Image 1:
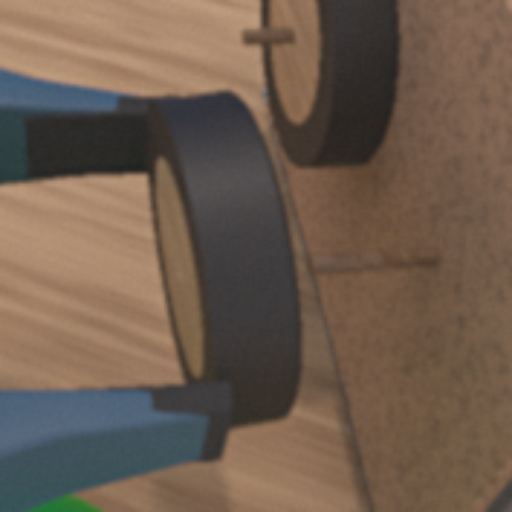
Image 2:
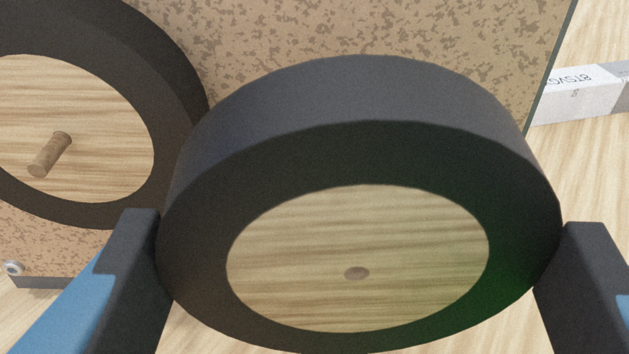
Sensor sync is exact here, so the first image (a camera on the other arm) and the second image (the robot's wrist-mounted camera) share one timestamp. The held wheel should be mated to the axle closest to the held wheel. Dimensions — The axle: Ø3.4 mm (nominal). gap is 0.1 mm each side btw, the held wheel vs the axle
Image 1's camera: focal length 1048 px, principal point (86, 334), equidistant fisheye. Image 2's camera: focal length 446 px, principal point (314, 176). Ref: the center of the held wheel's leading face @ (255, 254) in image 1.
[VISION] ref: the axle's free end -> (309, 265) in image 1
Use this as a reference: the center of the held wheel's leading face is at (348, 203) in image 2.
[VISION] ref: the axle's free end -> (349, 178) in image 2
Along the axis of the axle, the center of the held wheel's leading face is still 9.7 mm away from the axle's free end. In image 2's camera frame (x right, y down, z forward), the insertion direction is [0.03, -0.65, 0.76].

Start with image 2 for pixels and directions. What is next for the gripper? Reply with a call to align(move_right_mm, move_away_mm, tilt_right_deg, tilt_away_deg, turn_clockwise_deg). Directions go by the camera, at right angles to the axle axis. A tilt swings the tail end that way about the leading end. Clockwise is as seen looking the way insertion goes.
align(0.4, 3.1, -3, -5, 0)
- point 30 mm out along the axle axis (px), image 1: (133, 278)
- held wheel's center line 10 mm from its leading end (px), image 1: (196, 264)
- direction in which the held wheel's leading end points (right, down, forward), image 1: [0.98, -0.17, 0.03]
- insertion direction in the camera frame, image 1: [0.99, -0.08, 0.06]
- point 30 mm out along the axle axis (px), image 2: (357, 328)
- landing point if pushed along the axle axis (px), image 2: (346, 165)
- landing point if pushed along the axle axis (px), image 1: (311, 250)
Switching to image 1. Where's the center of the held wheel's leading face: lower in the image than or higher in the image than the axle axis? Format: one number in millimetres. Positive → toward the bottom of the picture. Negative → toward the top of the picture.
-2.4
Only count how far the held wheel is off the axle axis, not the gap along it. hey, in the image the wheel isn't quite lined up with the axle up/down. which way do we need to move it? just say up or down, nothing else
down
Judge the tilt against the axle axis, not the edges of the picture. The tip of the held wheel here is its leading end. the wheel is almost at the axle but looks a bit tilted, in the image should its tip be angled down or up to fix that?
its tip should be angled down.
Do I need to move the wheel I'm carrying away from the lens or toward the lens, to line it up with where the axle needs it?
I need to move it away from the lens.
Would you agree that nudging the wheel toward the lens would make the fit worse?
Yes
